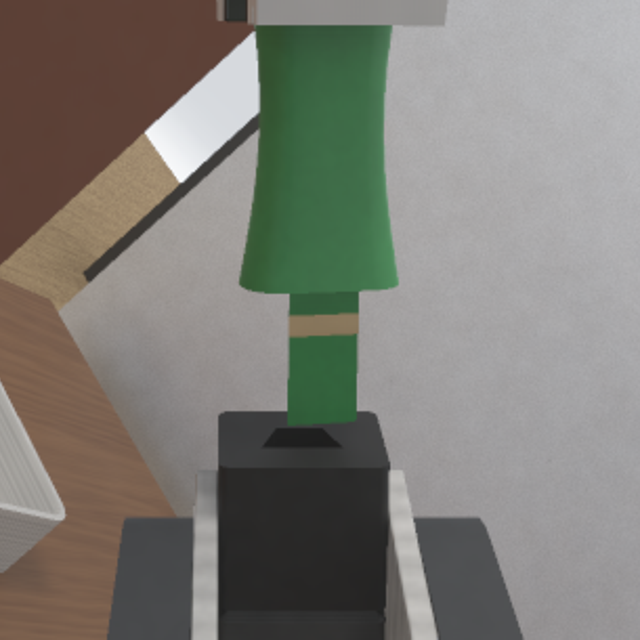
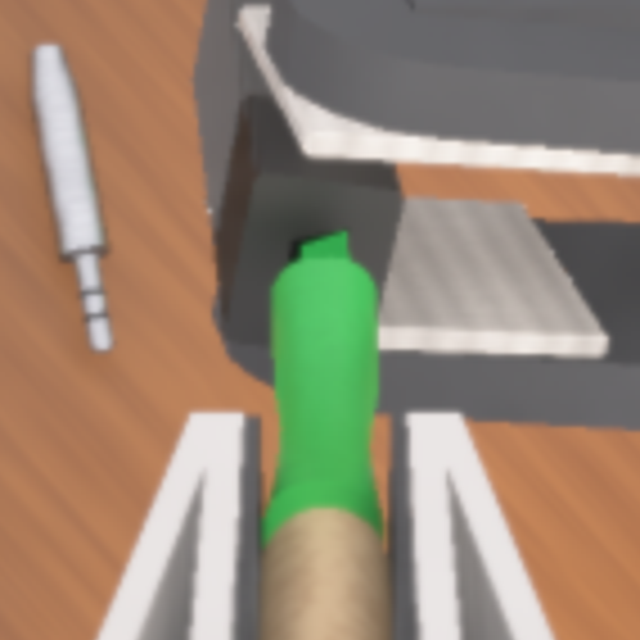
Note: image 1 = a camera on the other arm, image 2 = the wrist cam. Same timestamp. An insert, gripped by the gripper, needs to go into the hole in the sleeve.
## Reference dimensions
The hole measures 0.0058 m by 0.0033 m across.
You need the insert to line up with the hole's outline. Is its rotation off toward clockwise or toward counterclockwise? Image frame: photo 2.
It's off toward counterclockwise.
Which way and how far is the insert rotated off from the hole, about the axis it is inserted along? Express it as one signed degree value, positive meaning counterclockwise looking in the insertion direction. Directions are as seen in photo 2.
+12°
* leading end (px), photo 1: (316, 417)
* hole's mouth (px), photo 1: (300, 438)
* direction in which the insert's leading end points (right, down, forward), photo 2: [0.00, -0.50, 0.87]
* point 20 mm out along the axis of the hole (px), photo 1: (304, 165)
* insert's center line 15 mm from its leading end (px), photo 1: (320, 208)
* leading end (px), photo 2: (325, 266)
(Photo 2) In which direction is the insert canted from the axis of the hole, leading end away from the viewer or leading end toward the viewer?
away
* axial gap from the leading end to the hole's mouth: 1.7 mm
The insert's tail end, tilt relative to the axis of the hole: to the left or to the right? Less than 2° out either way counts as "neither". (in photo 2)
left
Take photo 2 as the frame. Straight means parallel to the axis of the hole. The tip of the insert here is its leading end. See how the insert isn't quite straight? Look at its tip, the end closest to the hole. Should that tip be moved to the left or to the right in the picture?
Left
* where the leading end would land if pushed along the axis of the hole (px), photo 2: (322, 253)
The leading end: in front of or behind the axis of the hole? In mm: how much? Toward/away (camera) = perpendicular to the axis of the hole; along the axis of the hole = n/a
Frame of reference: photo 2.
0.9 mm in front
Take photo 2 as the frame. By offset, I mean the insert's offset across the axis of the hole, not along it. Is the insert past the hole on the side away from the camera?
No
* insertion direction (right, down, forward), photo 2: [-0.10, -0.52, 0.85]
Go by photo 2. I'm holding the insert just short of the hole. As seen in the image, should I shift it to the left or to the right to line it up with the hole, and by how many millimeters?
To the left, 0.7 mm
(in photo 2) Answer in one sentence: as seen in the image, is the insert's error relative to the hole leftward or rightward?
Its error is rightward.
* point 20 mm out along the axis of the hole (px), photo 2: (347, 446)
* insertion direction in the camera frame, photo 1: [0.00, 0.98, 0.21]
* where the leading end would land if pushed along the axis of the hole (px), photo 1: (316, 440)
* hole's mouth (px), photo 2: (313, 267)
